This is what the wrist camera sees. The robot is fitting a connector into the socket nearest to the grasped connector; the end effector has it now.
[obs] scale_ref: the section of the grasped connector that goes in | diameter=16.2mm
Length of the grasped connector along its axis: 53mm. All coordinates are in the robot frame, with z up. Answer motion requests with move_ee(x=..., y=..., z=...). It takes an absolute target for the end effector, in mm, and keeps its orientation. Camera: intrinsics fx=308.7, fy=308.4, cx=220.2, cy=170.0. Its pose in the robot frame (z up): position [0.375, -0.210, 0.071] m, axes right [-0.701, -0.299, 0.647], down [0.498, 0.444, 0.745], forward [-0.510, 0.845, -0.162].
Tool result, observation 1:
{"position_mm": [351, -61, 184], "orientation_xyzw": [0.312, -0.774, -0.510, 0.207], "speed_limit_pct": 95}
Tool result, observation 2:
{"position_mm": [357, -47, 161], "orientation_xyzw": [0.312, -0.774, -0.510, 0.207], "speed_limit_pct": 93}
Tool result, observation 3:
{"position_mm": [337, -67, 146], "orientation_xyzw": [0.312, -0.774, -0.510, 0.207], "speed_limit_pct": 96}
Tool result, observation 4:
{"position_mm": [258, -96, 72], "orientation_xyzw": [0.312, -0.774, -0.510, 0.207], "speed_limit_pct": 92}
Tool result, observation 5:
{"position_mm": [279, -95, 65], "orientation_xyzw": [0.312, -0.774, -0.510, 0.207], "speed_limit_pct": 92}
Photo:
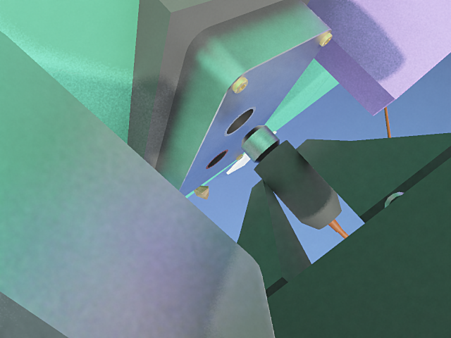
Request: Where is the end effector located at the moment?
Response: [279, -95, 65]
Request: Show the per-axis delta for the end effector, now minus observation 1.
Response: [-72, -34, -119]
